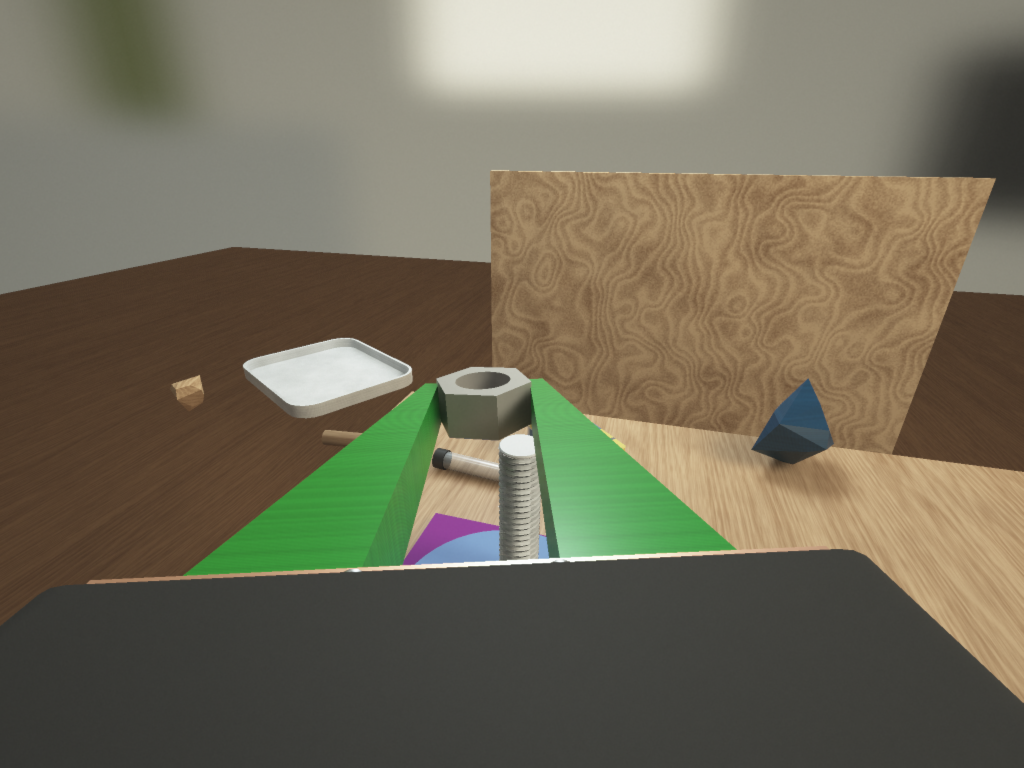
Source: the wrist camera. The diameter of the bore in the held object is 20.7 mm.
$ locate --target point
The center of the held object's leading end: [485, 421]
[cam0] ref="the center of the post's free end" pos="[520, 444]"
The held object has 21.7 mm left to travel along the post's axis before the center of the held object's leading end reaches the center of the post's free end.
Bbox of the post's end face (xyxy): [500, 434, 541, 456]
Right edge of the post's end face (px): [541, 444]
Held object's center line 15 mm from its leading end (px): [483, 385]
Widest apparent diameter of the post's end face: 41 px
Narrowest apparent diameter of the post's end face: 22 px
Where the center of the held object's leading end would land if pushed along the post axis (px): [486, 469]
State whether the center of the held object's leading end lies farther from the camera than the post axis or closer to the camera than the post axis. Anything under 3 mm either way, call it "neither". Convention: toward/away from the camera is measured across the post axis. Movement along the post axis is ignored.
Closer
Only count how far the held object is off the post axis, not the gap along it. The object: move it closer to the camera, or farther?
Farther
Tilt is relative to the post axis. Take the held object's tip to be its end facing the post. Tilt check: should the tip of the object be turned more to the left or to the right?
left
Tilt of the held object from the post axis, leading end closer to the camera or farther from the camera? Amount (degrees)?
Closer, 6 degrees
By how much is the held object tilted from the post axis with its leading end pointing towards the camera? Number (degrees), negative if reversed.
6
